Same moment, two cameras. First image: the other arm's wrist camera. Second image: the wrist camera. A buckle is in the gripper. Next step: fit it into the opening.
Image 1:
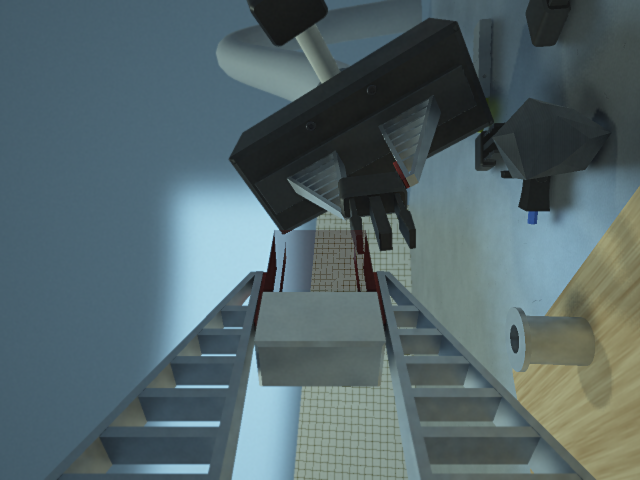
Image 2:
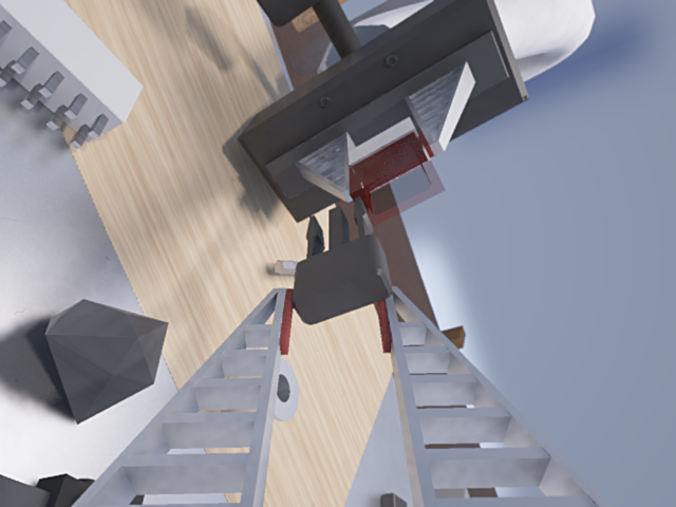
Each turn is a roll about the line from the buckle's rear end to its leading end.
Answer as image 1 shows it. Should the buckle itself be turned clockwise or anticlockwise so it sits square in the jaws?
Anticlockwise

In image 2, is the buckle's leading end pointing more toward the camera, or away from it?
Away

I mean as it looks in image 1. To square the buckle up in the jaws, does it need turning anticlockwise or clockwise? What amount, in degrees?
24 deg anticlockwise
